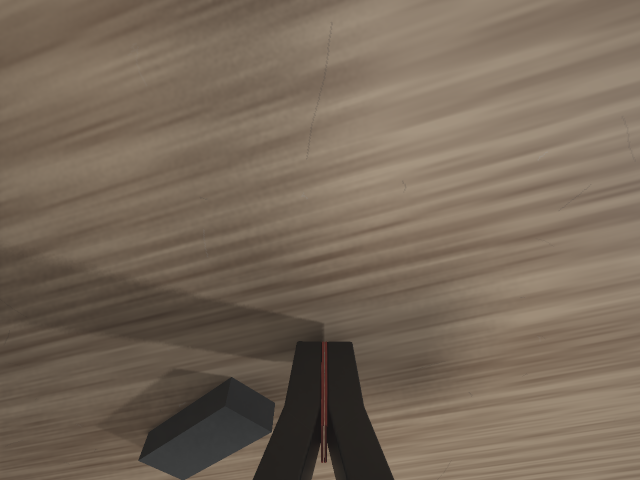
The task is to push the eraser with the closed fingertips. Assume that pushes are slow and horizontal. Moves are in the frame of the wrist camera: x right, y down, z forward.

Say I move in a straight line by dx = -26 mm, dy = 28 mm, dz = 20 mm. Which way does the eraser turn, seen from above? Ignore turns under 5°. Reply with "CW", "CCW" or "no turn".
CW
